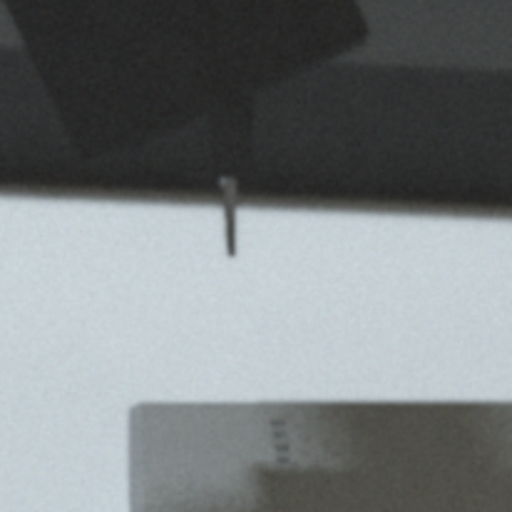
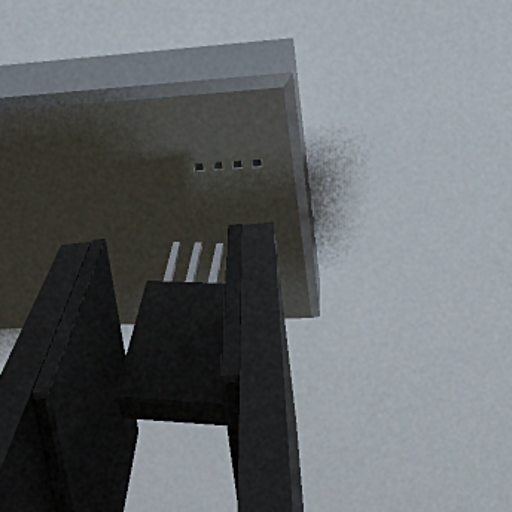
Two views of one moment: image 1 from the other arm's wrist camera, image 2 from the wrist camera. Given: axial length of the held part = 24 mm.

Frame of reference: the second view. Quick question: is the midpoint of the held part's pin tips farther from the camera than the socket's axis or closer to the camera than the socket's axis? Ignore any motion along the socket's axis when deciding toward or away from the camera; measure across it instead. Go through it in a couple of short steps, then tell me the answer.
The second view: leading end at (209, 245), socket at (227, 165)
The first view: leading end at (229, 235), socket at (281, 440)
Let g be the gap along the axis, d the offset away from the second view's camera, and s the offset to the right in the second view
s ≈ -1.4 mm
In the second view it looks 9.2 mm out along the axis: 0.67 g + 0.74 d + 0.01 s = 9.2
In the first view it looks 16.6 mm out along the axis: 0.91 g - 0.05 d + 0.42 s = 16.6
Solving: g = 18.6 mm, d = -4.4 mm
So: closer

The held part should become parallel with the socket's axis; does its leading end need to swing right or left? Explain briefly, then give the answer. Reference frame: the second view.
Leading end at (209, 245)
20 mm back along its center line: (177, 384)
If it were straight, that would be at (196, 388)
The difference has a component of 18.9 px left
At about 9.85 px/mm, that's 18.9 / 9.85 = 1.9 mm
Its tail end leans asin(1.9 / 20) = 5° that way, so its leading end points right
So: left

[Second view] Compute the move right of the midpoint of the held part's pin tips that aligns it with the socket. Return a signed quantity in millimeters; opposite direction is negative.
+1.4

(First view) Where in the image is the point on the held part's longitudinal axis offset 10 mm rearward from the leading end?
(228, 118)

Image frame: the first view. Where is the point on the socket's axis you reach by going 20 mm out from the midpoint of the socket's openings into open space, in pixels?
(287, 219)

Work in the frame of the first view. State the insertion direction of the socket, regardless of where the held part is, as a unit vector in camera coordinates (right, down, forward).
[-0.05, 0.89, 0.45]

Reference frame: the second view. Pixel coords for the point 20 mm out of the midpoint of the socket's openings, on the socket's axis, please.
(218, 280)

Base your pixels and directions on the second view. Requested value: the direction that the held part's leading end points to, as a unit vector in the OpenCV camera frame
[0.21, -0.70, 0.69]

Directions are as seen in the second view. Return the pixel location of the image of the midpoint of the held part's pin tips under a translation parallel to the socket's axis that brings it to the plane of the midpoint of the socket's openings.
(219, 138)

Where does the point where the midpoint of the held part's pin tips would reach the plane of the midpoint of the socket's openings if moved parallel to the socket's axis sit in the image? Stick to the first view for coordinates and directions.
(226, 443)
